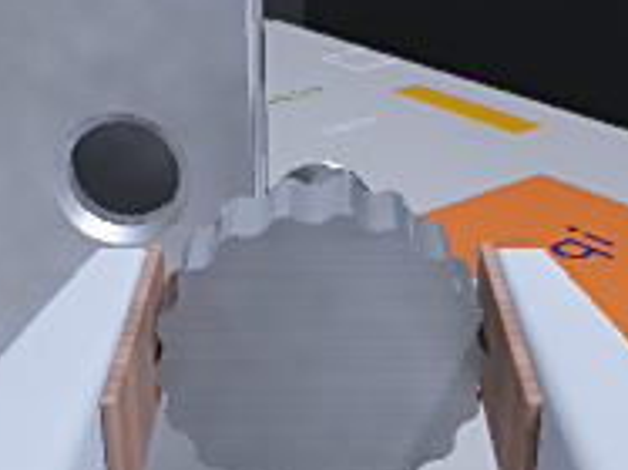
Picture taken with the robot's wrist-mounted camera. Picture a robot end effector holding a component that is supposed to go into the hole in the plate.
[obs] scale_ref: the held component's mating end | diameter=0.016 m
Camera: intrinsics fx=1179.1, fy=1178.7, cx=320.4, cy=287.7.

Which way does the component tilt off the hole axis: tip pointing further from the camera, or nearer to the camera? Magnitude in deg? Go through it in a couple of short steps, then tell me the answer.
If it were straight, the component would be seen about 23° from end-on
It's seen about 23° from end-on
Its rear end leans 23 - 23 = 0°
=> 0 deg
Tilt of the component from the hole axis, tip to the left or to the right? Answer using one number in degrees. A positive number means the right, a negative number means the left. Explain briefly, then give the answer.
Tip at [320, 209]
30 mm back along its center line: [320, 301]
If it were straight, that would be at [320, 301]
The difference has a component of 0.0 px to the left
At about 7.89 px/mm, that's 0.0 / 7.89 = 0.0 mm
Its rear end leans asin(0.0 / 30) = 0° that way
=> 0
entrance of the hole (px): [121, 180]
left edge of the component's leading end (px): [273, 199]
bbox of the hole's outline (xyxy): [64, 126, 178, 231]
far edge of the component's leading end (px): [310, 252]
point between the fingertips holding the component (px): [320, 301]
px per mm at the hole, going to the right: 6.8
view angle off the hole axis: 23 deg
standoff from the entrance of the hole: 1.1 mm
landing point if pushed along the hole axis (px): [320, 206]
